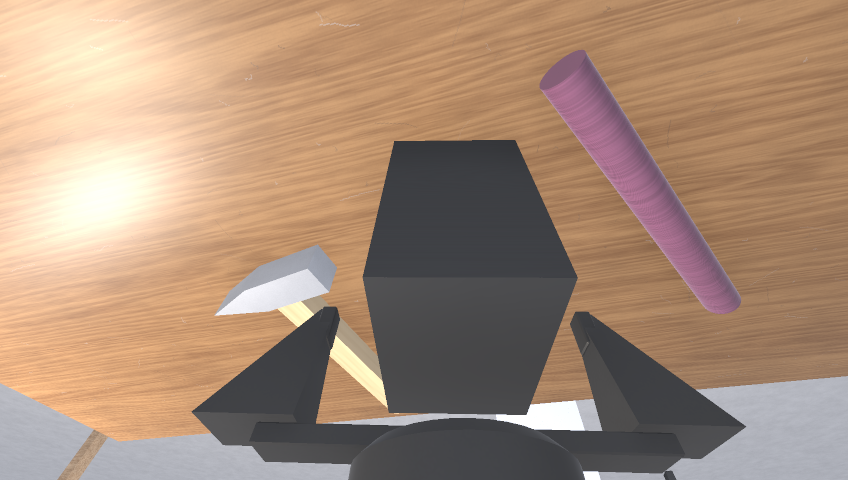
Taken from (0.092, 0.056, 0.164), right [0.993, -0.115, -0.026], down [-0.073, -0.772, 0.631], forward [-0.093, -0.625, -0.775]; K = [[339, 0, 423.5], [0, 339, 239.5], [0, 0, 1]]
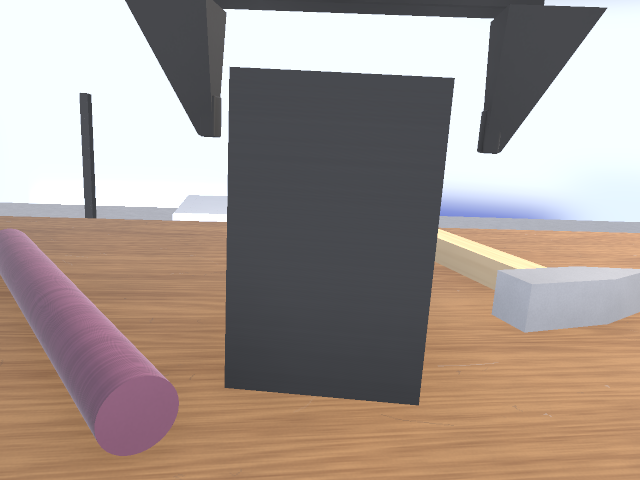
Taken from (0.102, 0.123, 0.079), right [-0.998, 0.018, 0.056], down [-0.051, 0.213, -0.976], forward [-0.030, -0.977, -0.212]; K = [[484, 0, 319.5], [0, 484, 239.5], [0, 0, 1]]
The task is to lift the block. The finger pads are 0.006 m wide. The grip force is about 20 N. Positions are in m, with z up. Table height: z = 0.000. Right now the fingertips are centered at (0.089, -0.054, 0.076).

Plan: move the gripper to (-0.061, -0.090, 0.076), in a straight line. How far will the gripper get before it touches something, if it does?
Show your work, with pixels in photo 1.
Path of the gripper's tip: (454, 315) to (164, 375)
Height above the table: 0.076 m to 0.076 m
After 0.016 m, a finger hits the block at (537, 360).
Answer: About 0.016 m

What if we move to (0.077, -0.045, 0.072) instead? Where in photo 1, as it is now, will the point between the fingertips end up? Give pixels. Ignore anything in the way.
(422, 295)

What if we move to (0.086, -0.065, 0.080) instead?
(448, 338)

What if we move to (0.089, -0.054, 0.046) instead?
(451, 263)

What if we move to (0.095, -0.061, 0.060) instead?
(466, 294)
